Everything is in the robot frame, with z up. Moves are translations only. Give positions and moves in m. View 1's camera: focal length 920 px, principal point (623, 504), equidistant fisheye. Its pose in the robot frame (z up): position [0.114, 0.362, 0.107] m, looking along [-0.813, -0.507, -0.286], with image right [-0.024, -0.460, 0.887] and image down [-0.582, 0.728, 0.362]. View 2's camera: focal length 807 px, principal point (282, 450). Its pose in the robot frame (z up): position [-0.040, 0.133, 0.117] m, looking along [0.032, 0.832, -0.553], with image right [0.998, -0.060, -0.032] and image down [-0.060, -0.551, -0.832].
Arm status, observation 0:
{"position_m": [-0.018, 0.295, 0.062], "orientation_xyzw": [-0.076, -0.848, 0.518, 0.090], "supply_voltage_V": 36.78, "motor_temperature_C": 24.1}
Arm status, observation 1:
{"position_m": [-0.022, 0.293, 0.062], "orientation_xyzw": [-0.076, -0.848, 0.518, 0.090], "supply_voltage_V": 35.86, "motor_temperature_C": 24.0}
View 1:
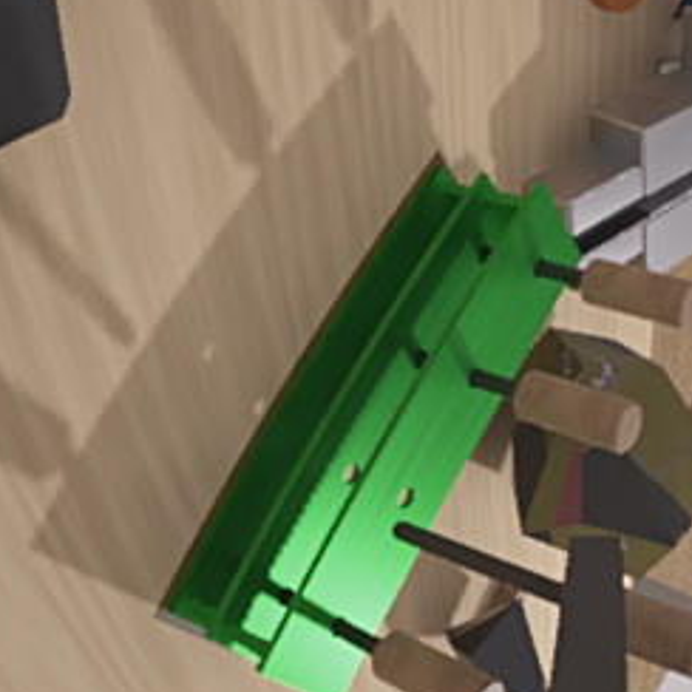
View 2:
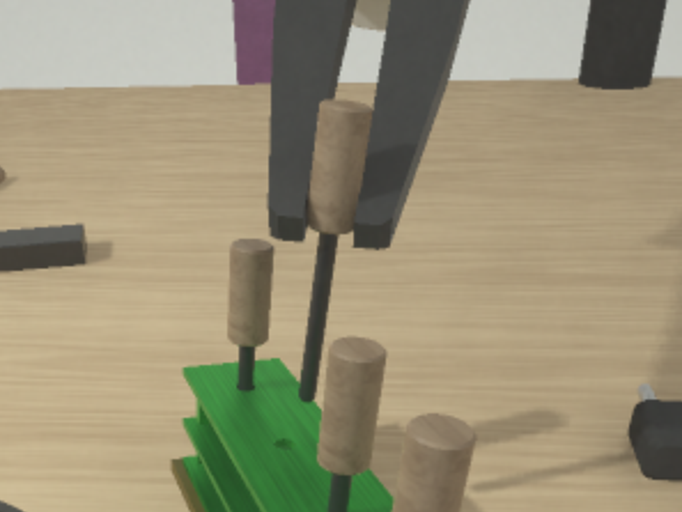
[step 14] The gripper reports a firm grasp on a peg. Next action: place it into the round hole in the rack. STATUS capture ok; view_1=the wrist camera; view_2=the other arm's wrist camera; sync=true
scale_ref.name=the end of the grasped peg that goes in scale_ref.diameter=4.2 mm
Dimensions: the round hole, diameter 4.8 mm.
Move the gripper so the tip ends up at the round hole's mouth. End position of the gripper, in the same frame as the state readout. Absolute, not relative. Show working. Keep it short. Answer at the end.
Now at [-0.022, 0.293, 0.062]
Move by [-0.006, -0.010, -0.005]
x: -0.022 - 0.006 = -0.028
y: 0.293 - 0.010 = 0.283
z: 0.062 - 0.005 = 0.057
Final answer: [-0.028, 0.283, 0.057]
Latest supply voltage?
35.86 V
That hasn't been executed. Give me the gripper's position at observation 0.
[-0.018, 0.295, 0.062]
